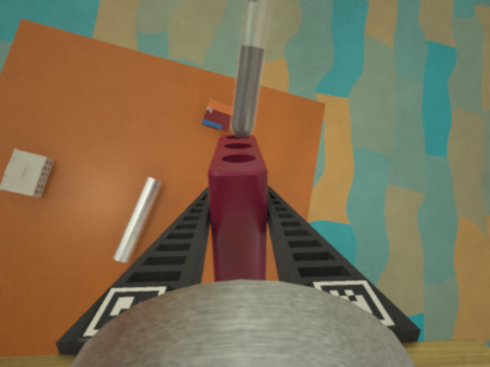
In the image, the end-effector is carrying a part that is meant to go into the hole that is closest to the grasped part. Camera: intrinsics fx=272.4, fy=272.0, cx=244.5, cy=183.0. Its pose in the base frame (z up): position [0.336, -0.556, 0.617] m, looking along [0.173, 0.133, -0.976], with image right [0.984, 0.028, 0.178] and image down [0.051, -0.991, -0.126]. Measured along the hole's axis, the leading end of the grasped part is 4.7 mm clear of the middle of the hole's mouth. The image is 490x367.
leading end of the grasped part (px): (240, 137)
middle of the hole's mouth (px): (238, 145)
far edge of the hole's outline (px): (238, 143)
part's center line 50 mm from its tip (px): (252, 49)
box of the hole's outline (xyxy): [224, 143, 252, 148]
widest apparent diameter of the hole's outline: 28 px
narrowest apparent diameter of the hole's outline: 6 px
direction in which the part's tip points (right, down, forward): [-0.14, 0.93, 0.35]
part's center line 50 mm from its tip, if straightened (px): (239, 49)
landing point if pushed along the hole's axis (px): (240, 145)
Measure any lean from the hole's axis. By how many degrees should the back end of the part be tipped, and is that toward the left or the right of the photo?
9°, toward the left.
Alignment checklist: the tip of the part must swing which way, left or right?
right
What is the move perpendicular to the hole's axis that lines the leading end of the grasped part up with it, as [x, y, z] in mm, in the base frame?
[-1.7, -0.8, 1.2]
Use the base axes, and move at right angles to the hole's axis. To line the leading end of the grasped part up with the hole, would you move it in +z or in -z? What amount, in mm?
Unclear from this view: somewhere between 3.0 mm -z and 8.0 mm +z. I'd look again from closer, or from another side.
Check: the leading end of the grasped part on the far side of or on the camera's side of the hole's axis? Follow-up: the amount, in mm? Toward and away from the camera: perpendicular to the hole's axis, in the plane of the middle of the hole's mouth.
Can't tell exactly from this view: probably between 7.0 mm to the camera's side and 6.0 mm to the far side. I'd look again from closer, or from another side.
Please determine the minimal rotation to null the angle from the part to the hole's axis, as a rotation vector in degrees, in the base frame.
[-2, -4, 7]
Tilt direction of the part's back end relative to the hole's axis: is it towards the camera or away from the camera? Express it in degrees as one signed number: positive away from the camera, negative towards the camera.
-1
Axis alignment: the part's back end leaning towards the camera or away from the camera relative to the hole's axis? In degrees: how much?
towards, 1°
